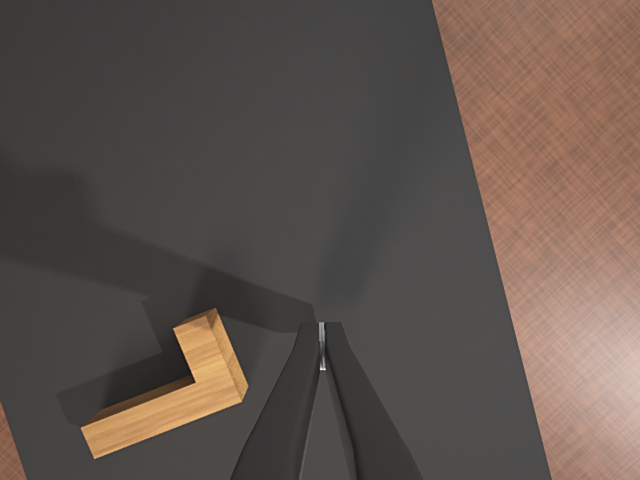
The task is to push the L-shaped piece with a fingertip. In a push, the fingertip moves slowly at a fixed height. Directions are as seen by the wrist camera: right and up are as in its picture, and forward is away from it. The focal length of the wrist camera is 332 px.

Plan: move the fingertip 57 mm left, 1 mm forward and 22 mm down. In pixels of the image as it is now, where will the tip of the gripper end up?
(200, 382)

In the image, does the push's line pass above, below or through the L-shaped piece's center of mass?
Through it

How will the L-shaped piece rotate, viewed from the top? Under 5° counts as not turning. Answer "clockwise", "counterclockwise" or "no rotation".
no rotation
